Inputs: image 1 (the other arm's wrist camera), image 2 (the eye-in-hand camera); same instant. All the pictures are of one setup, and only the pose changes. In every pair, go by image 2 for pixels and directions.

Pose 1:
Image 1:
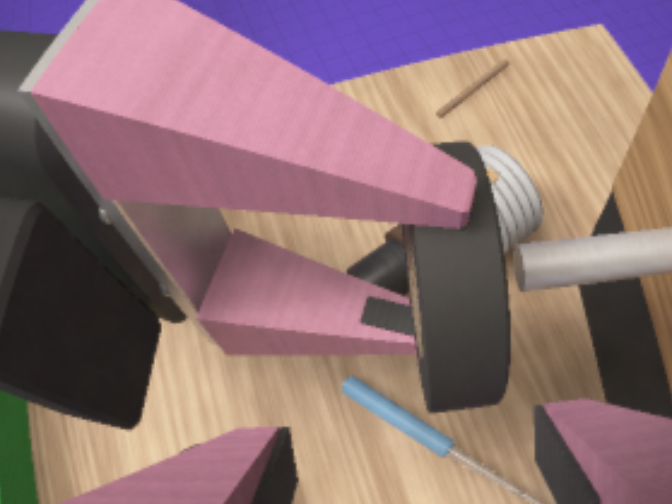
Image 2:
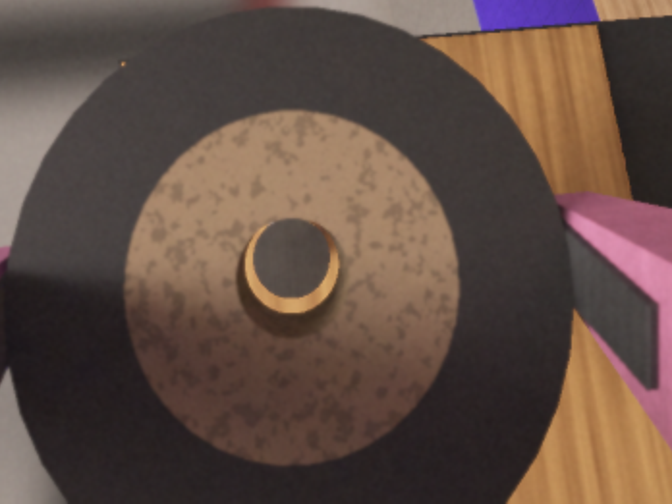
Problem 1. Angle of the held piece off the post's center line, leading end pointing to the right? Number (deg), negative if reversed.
0
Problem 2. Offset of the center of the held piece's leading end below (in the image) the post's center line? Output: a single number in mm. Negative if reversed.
0
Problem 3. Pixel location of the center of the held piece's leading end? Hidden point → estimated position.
[291, 263]
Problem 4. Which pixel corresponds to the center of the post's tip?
[291, 257]
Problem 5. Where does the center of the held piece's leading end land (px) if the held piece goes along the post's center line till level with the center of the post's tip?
[291, 257]

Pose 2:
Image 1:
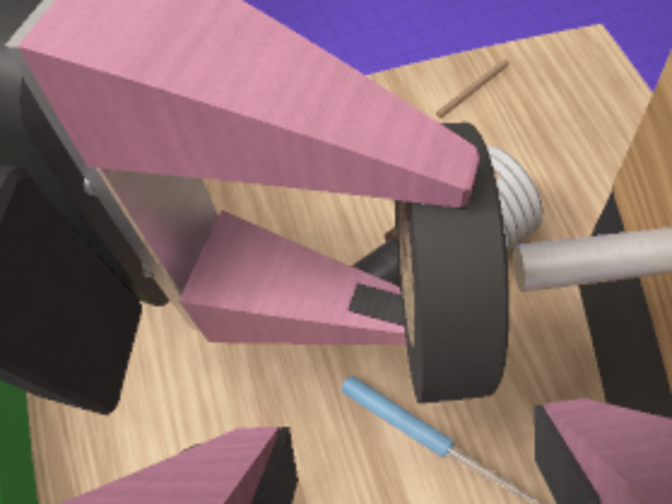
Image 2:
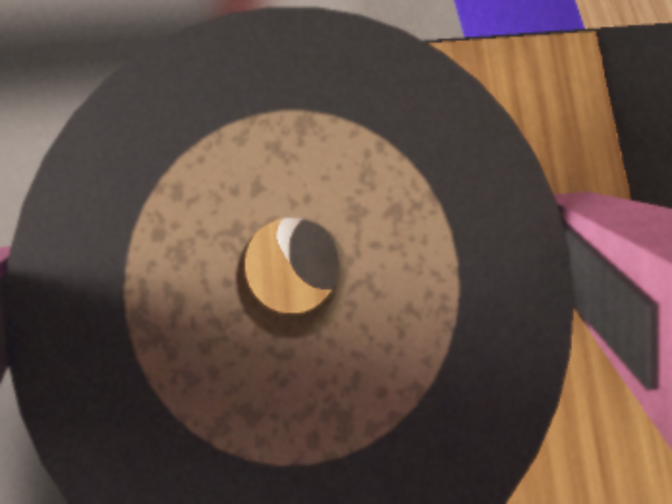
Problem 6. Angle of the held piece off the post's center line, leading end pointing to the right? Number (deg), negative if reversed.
+2
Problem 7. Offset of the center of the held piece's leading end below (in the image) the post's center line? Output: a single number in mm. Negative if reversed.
+1
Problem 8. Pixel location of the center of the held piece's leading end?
[291, 263]
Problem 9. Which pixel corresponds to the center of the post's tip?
[326, 249]
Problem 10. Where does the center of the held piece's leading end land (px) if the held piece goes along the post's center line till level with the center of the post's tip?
[288, 258]

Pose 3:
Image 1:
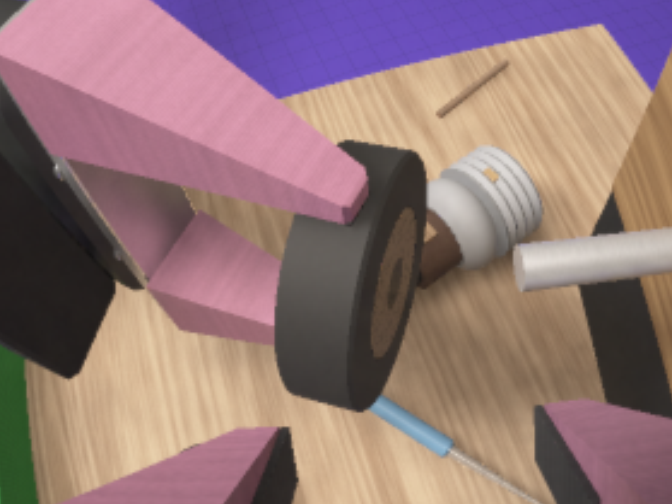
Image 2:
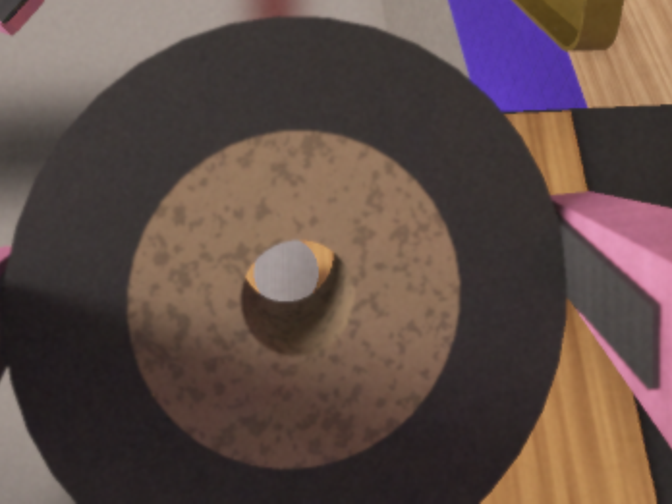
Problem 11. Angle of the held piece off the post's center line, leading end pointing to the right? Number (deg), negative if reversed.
-5
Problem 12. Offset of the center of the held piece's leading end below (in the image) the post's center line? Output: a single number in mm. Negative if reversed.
0
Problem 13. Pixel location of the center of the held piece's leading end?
[287, 254]
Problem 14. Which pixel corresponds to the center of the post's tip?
[286, 271]
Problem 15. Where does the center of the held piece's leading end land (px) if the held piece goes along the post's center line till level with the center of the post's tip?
[288, 270]
